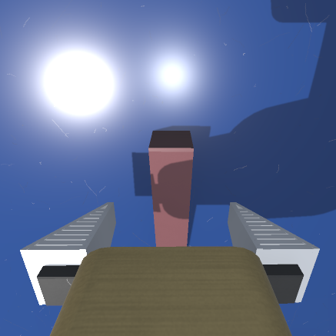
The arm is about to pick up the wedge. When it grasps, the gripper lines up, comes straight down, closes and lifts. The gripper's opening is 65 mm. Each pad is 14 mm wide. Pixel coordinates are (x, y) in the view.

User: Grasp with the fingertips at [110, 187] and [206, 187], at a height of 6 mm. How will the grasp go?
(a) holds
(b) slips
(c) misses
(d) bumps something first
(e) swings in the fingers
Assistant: a
